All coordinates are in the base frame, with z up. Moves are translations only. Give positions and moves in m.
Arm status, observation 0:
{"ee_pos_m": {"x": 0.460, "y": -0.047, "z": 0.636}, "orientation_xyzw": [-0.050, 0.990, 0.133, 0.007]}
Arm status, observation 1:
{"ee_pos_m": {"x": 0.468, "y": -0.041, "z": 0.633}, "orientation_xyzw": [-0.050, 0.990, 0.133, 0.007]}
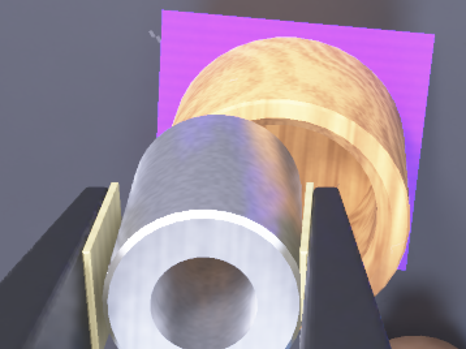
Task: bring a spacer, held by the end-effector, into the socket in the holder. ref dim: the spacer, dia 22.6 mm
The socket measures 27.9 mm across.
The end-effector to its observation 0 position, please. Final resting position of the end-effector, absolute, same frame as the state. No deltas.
{"x": 0.460, "y": -0.047, "z": 0.636}

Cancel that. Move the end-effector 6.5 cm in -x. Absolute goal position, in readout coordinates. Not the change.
{"x": 0.403, "y": -0.041, "z": 0.633}
